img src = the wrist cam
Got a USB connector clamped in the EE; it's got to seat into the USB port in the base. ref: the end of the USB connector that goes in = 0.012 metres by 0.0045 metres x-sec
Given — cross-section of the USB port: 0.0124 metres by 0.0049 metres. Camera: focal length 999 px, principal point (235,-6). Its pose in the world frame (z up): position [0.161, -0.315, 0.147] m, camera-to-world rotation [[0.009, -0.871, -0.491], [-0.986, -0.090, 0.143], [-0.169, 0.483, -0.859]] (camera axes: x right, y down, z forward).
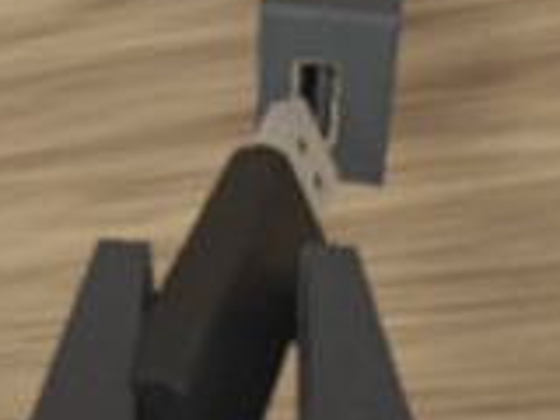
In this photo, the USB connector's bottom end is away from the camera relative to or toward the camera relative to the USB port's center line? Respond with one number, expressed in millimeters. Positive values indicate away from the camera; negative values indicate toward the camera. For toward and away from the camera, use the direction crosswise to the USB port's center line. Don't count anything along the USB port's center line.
-1
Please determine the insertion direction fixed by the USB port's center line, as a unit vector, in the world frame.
[0.00, 0.00, -1.00]
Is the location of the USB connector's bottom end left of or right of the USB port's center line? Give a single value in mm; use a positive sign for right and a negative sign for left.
0
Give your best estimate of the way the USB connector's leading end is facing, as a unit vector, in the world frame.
[-0.01, -0.15, -0.99]
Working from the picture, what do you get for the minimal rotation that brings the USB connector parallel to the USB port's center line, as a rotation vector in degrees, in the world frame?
[8, -1, 0]
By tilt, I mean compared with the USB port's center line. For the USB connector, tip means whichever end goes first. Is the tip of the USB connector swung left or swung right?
It's swung right.
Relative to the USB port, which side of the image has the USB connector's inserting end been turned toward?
Right
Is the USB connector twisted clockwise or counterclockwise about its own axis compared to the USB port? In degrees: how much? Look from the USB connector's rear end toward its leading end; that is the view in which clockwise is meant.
Counterclockwise, 25 degrees
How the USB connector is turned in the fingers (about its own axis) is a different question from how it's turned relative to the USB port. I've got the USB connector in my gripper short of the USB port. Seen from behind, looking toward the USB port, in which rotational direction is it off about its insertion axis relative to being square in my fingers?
Counter-clockwise
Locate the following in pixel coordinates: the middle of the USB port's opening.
(314,103)
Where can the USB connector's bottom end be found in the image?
(305,139)
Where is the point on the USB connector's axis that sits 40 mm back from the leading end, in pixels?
(193,395)
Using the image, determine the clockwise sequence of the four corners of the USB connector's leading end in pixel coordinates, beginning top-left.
(271,103), (304,96), (339,176), (307,181)
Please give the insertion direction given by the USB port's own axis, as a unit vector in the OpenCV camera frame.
[0.17, -0.48, 0.86]
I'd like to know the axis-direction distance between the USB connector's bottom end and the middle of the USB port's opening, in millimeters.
9 mm
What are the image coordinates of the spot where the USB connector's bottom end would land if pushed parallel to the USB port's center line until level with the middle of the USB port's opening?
(312,99)
